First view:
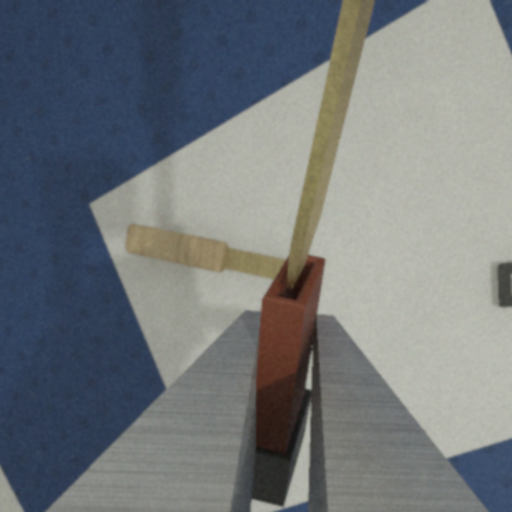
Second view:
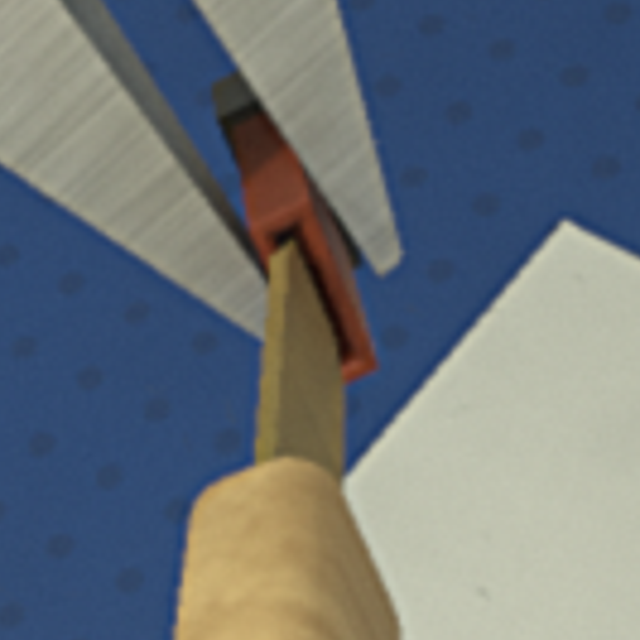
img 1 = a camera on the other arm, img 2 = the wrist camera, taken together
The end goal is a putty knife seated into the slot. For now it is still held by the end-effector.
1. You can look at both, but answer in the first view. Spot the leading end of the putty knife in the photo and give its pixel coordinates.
[296, 275]
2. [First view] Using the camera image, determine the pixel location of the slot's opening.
[297, 275]
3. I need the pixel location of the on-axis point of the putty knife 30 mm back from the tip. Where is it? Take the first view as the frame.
[343, 74]
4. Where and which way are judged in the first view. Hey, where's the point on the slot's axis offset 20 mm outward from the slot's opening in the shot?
[311, 154]
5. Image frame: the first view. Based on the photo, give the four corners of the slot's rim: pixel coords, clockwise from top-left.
[297, 255], [314, 259], [296, 298], [276, 294]
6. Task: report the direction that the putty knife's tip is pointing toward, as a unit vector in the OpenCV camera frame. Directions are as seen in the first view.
[-0.23, 0.77, 0.59]
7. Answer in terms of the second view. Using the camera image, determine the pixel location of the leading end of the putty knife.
[309, 289]
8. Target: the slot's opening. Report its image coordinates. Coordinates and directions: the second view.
[316, 301]
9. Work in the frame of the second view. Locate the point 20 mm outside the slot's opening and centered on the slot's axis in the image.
[333, 377]
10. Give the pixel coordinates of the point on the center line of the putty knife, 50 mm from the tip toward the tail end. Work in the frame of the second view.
[300, 530]
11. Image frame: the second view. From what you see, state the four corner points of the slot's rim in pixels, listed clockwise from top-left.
[271, 237], [300, 223], [358, 361], [331, 374]
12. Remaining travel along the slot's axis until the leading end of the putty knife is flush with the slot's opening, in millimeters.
0.9 mm
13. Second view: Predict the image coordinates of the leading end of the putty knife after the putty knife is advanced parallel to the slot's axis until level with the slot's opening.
[308, 286]
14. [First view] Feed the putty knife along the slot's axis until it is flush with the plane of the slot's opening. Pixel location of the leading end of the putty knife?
[295, 279]
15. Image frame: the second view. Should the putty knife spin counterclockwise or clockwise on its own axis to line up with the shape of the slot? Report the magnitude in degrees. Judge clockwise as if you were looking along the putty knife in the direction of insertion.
counterclockwise, 0.2°
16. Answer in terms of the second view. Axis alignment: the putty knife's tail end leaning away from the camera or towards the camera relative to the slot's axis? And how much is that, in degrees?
away, 1.0°
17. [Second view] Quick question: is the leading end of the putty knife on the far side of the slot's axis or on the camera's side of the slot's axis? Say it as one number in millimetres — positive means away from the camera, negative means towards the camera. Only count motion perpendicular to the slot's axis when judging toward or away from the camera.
-1.7
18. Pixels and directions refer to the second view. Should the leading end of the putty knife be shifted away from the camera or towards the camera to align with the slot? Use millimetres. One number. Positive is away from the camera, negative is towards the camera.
1.7
